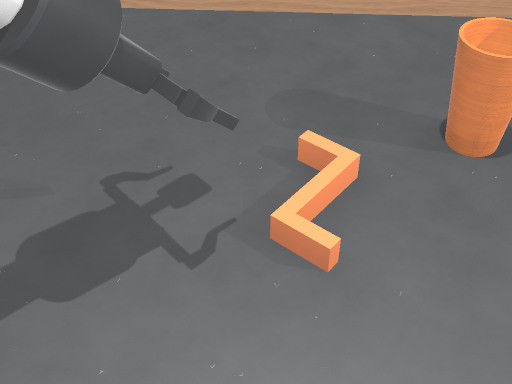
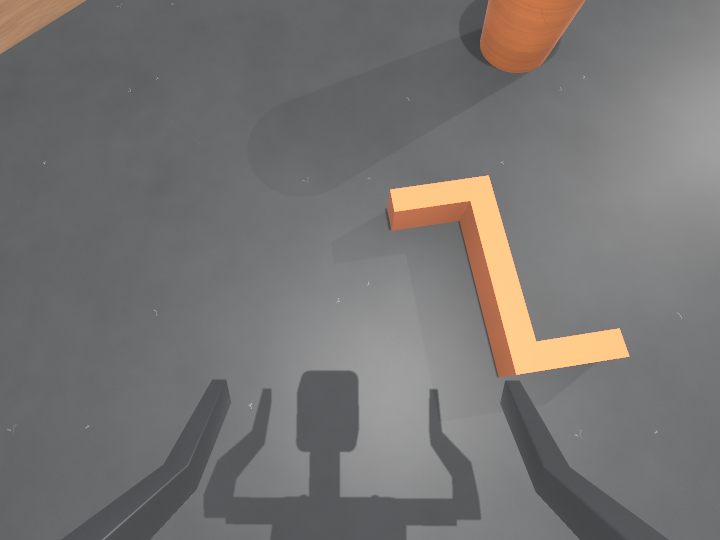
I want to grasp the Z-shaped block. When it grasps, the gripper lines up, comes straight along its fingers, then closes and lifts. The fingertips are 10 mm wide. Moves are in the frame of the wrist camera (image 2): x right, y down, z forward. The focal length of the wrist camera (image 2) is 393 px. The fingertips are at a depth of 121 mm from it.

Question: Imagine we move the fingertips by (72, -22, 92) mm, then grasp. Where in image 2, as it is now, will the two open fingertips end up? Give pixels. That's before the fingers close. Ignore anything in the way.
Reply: (417, 298) and (573, 298)

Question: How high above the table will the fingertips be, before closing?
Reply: 24 mm

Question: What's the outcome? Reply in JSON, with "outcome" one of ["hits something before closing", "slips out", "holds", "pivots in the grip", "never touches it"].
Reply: {"outcome": "holds"}

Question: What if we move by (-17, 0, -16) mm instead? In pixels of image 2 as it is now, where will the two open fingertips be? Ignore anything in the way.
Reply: (144, 410) and (459, 411)

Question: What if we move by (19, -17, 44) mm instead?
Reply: (308, 319) and (509, 319)

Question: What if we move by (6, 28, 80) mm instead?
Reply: (292, 398) and (457, 399)

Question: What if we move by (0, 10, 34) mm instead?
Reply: (257, 389) and (470, 389)

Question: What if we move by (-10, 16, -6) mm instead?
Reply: (188, 450) and (475, 452)

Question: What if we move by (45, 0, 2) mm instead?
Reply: (373, 389) and (643, 390)

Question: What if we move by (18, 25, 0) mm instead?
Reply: (288, 471) and (562, 473)
